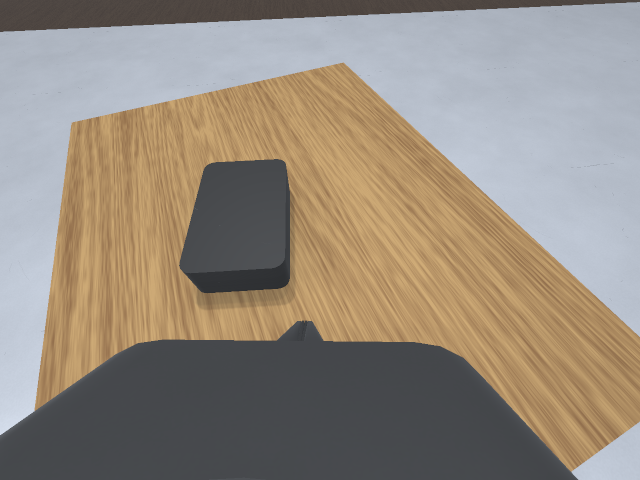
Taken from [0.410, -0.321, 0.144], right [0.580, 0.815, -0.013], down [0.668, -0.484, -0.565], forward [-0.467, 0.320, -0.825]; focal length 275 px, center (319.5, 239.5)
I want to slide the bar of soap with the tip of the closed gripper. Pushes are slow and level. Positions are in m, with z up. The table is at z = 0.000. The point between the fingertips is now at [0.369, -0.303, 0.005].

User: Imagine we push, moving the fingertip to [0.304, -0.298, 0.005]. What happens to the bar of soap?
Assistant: It slides along with almost no turn.

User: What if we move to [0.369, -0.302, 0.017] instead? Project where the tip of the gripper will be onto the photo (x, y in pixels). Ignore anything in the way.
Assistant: [305, 315]
